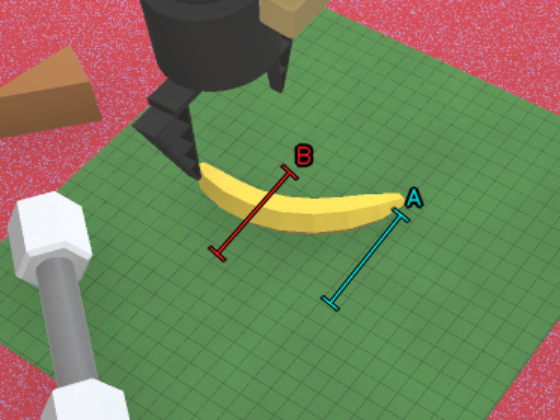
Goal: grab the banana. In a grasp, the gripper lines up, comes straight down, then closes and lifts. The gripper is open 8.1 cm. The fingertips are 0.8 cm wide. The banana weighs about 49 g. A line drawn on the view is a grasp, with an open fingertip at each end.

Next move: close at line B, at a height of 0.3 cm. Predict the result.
It's held firmly, and lifts cleanly.
